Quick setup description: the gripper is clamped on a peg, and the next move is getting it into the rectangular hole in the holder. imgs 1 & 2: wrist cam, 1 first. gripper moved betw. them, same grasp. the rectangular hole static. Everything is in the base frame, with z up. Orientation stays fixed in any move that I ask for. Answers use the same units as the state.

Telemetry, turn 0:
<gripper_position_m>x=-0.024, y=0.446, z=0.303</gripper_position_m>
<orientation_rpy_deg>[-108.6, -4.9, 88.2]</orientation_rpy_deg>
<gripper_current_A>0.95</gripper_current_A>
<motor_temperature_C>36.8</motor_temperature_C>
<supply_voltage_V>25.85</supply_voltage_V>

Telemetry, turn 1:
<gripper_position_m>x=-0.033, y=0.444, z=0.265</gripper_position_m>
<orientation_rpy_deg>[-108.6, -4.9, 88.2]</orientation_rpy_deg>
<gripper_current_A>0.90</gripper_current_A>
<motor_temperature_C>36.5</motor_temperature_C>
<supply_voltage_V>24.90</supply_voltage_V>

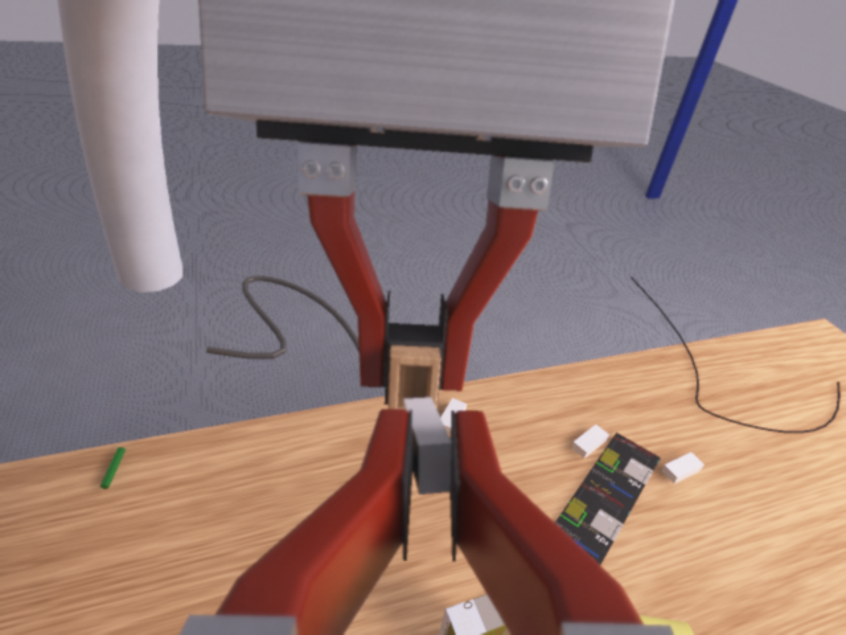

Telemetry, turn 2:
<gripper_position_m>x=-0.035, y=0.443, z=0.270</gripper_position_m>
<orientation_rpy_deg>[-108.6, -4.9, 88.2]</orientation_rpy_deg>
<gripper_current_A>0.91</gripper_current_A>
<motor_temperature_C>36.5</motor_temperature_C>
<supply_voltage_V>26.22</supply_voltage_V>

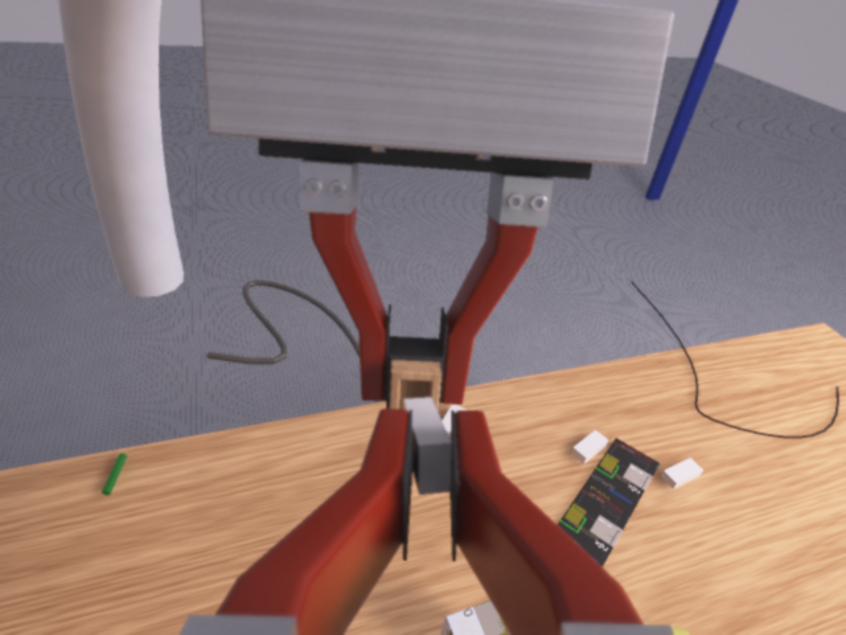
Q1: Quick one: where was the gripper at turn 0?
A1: x=-0.024, y=0.446, z=0.303

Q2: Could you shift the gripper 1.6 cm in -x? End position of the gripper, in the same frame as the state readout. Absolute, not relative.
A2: x=-0.051, y=0.443, z=0.270

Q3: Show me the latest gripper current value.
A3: 0.91 A
